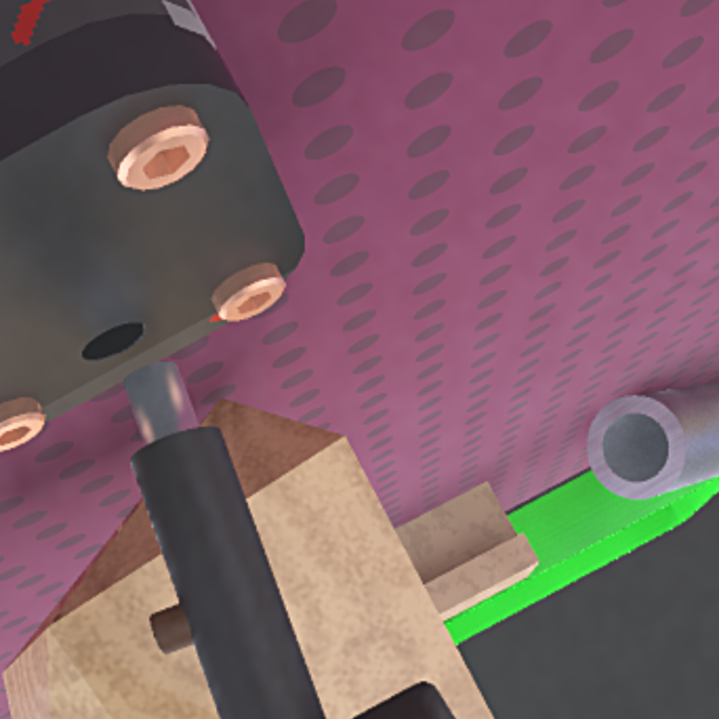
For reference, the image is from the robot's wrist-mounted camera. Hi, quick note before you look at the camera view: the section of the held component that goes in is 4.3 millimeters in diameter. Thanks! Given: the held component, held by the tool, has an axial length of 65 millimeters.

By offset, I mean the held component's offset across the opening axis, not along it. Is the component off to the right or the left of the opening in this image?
The right

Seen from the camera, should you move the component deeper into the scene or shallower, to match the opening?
Shallower

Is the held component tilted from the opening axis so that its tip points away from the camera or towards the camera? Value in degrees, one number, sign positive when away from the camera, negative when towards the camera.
-1.4

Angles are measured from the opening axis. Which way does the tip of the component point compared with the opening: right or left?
Right

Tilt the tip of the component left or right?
Left

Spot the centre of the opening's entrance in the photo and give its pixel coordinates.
(114, 341)

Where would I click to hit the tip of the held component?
(149, 373)

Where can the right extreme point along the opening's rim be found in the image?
(144, 327)

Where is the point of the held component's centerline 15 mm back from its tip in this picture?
(216, 560)

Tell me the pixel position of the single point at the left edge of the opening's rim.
(83, 356)

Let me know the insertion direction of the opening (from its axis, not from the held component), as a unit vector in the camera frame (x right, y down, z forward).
[-0.46, -0.86, 0.21]

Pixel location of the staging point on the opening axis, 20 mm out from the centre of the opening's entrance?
(238, 586)

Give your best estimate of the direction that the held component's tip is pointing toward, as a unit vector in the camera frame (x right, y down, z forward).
[-0.35, -0.92, 0.19]

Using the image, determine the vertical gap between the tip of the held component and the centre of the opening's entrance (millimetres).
2.0

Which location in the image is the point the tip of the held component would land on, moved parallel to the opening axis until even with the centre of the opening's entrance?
(138, 351)

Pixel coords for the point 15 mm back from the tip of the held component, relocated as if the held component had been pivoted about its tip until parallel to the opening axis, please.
(239, 549)

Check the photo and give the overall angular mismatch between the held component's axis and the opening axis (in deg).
7.2
